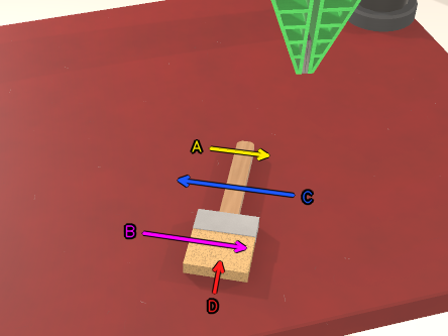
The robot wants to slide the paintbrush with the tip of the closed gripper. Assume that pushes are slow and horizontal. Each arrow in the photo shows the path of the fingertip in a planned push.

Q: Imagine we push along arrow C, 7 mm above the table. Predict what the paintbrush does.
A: It slides, and turns counterclockwise by about 45° (seen from above).
